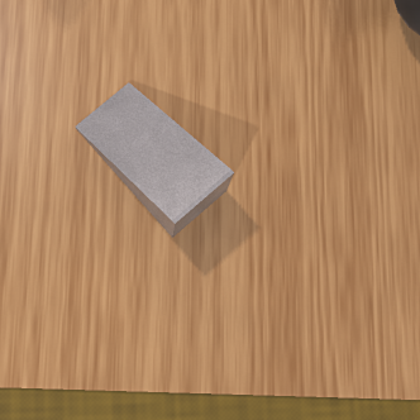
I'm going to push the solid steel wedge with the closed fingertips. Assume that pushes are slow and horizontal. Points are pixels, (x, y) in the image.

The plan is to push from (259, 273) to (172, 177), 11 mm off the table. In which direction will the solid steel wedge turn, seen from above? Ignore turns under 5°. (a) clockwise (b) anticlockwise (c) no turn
c
